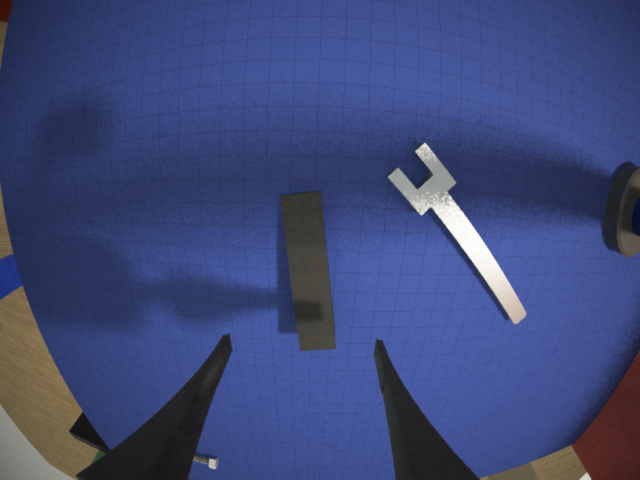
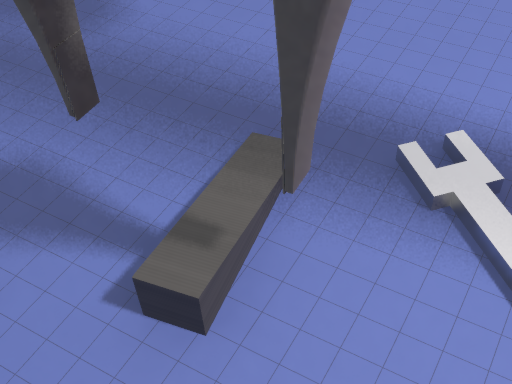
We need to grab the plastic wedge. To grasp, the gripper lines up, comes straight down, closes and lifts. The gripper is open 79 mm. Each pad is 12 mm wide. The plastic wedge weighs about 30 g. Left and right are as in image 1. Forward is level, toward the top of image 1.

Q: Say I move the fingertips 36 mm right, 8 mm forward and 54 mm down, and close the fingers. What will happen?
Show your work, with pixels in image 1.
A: Open fingertips: [302, 287] and [414, 287]
Their height above the table: 3 mm
Way in: a finger hits the plastic wedge at [301, 303].
Answer: A finger hits the plastic wedge on the way in.

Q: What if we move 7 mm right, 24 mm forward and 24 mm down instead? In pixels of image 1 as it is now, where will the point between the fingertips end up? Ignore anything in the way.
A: [316, 286]

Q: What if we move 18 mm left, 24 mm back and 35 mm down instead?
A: [279, 341]
